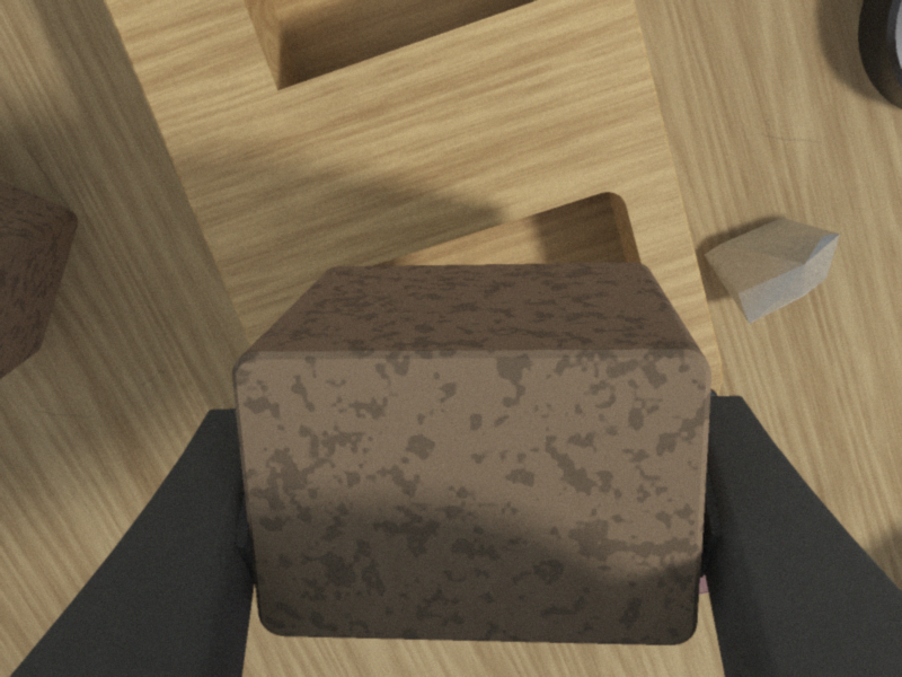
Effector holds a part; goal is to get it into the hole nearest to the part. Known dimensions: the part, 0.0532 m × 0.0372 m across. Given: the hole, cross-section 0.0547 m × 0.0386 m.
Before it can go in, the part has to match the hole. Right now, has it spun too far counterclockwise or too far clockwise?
clockwise
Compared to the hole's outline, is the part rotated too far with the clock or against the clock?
with
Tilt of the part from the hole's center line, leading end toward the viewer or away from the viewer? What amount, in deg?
away, 2.8°
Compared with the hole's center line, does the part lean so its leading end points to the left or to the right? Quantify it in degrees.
right, 3.6°
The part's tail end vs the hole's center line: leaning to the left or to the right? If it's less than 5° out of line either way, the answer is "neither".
neither
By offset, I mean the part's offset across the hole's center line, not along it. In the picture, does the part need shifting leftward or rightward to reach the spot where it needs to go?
It needs shifting rightward.
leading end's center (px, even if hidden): (486, 373)
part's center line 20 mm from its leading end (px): (480, 418)
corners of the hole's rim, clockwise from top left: (339, 276), (621, 186), (670, 374), (406, 451)
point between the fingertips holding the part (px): (474, 423)
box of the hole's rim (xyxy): [339, 186, 670, 451]
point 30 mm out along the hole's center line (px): (517, 385)
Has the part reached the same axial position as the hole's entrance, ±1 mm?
no
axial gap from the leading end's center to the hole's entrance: 24.3 mm
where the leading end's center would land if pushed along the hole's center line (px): (483, 327)
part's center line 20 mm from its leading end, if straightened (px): (490, 424)
